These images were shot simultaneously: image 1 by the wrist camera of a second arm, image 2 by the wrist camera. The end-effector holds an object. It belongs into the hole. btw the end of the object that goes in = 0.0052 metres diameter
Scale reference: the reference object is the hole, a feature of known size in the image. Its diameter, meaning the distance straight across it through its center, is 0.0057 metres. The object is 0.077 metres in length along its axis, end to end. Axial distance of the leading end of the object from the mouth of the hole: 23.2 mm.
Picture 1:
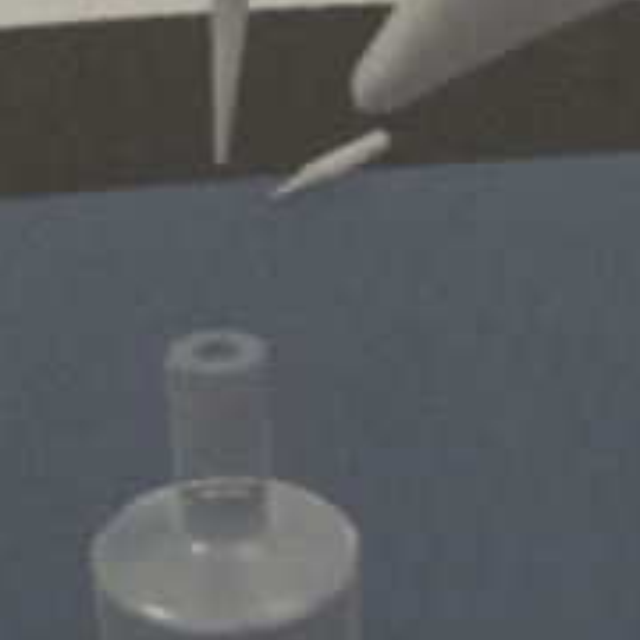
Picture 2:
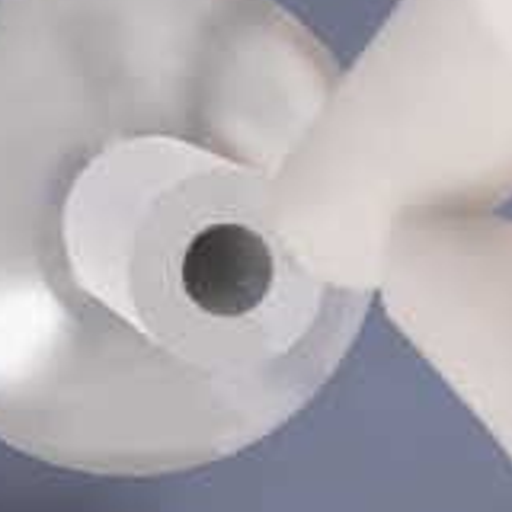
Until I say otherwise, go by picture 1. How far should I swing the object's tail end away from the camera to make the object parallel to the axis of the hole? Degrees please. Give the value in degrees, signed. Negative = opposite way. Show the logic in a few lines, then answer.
If it were straight, the object would be seen about 73° from end-on
It's seen about 87° from end-on
Its tail end leans 87 - 73 = 14° farther from the camera, so its leading end points closer to the camera
=> -14
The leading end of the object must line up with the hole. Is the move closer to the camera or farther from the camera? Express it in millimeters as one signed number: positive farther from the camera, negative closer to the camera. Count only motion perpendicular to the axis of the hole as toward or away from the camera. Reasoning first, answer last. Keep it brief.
Picture 1: leading end at (220,163), hole at (216,351)
Picture 2: leading end at (295,265), hole at (227,270)
Let g be the gap along the axis, d the offset away from picture 1's camera, and s the offset to the right in picture 1
s ≈ 1.5 mm
In picture 1 it looks 22.3 mm out along the axis: 0.9 g + 0.43 d = 22.3
In picture 2 it looks 3.0 mm out along the axis: 0.25 g - 0.95 d + 0.17 s = 3.0
Solving: g = 23.2 mm, d = 3.2 mm
=> -3.2
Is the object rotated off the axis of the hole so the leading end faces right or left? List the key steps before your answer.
Leading end at (220,163)
10 mm back along its center line: (225,79)
If it were straight, that would be at (216,82)
The difference has a component of 8.8 px right
At about 8.49 px/mm, that's 8.8 / 8.49 = 1.0 mm
Its tail end leans asin(1.0 / 10) = 6° that way, so its leading end points left
=> Left
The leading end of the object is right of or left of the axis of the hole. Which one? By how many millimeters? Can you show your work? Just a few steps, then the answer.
Leading end at (220,163), hole at (216,351)
Gap along the axis ≈ 23.2 mm
Pushed straight in, it lands at (227,340)
Its miss has a component of 11.9 px right
Scale that way ≈ 8.0 px/mm
Offset = 11.9 / 8.0 = 1.5 mm
=> Right, 1.5 mm
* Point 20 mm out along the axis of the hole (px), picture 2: (306,316)
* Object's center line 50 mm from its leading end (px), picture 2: (450,110)
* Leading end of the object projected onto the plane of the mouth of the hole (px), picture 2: (205,218)
